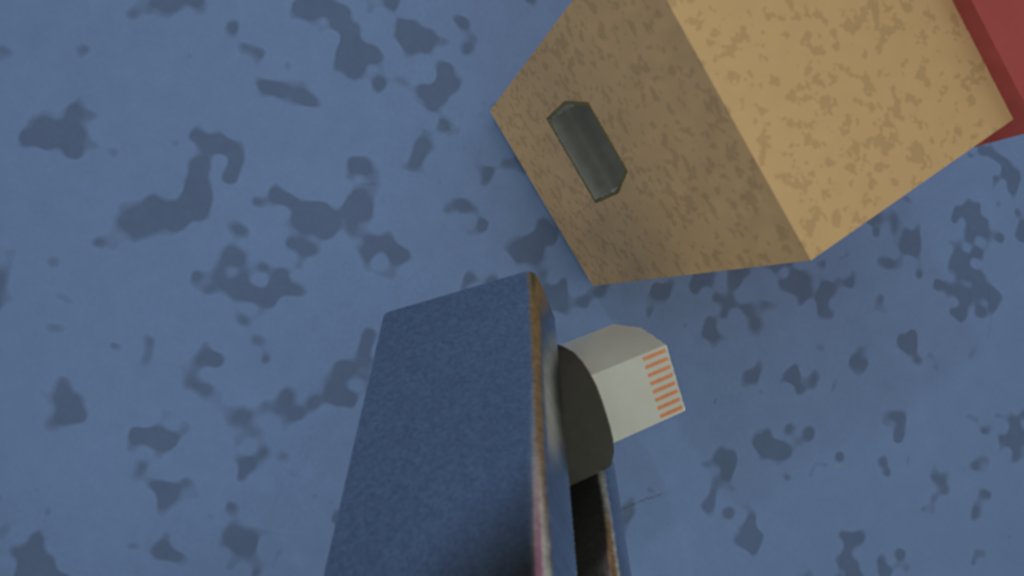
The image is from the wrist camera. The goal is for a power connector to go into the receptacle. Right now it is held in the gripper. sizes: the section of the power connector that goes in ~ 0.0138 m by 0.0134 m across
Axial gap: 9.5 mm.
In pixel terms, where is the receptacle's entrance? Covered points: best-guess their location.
(588, 149)

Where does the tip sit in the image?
(650, 370)

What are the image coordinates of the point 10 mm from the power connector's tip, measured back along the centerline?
(589, 396)

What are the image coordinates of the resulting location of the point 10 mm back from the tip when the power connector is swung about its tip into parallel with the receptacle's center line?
(594, 410)

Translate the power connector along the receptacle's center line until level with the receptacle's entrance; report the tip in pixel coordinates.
(701, 335)

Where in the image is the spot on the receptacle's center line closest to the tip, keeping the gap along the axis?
(534, 181)

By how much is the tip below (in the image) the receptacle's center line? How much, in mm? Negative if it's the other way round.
31.3

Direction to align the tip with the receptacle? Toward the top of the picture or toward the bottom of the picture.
up

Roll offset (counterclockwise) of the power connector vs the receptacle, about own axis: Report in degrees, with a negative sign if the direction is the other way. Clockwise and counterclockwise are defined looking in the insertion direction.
-5

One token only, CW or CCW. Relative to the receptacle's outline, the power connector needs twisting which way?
CCW

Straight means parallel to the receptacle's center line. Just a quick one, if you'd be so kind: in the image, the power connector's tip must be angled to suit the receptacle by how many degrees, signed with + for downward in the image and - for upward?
-12°

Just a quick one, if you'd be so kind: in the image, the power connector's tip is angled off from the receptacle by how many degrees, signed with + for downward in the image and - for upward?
+12°

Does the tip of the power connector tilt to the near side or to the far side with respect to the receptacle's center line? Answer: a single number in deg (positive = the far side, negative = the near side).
6

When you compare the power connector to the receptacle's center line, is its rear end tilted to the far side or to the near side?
near side
